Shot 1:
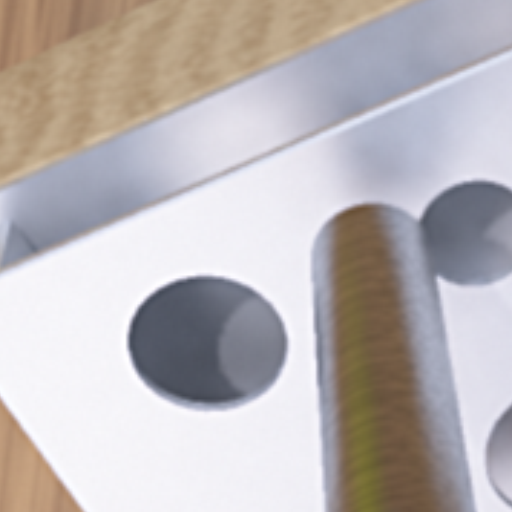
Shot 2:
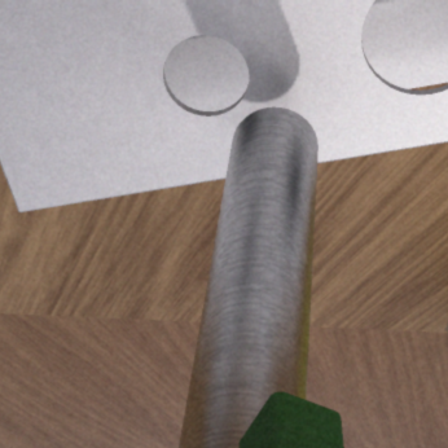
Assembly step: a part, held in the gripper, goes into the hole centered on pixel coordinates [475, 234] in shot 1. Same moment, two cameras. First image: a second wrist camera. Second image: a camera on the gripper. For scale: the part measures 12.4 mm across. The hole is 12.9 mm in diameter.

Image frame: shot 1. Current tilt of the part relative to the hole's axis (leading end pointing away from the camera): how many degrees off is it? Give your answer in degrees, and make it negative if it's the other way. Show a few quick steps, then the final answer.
If it were straight, the part would be seen about 30° from end-on
It's seen about 30° from end-on
Its back end leans 30 - 30 = 0°
Answer: 0

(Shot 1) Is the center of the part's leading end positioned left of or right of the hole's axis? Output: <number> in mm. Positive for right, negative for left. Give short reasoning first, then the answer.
Leading end at (371, 258), hole at (475, 234)
Gap along the axis ≈ 10.6 mm
Pushed straight in, it lands at (366, 207)
Its miss has a component of 103.9 px left
Scale that way ≈ 9.35 px/mm
Offset = 103.9 / 9.35 = 11.1 mm
Answer: -11.1

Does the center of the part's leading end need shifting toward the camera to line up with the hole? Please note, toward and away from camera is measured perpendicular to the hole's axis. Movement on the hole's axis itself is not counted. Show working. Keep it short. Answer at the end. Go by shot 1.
Shot 1: leading end at (371, 258), hole at (475, 234)
Shot 2: leading end at (275, 146), hole at (205, 76)
Let g be the gap along the axis, d the offset away from shot 1's camera, and s the offset to the right in shot 1
s ≈ -11.1 mm
In shot 1 it looks 0.0 mm out along the axis: 0.49 g + 0.87 d + 0.05 s = 0.0
In shot 2 it looks 7.2 mm out along the axis: 0.42 g - 0.89 d + 0.18 s = 7.2
Solving: g = 10.6 mm, d = -5.3 mm
Answer: no
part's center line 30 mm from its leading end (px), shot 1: (390, 430)
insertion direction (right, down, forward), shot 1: [-0.08, -0.65, 0.76]
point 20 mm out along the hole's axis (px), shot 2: (191, 138)
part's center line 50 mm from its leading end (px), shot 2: (251, 359)
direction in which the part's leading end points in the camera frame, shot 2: [0.08, -0.60, 0.79]
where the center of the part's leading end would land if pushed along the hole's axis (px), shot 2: (278, 114)
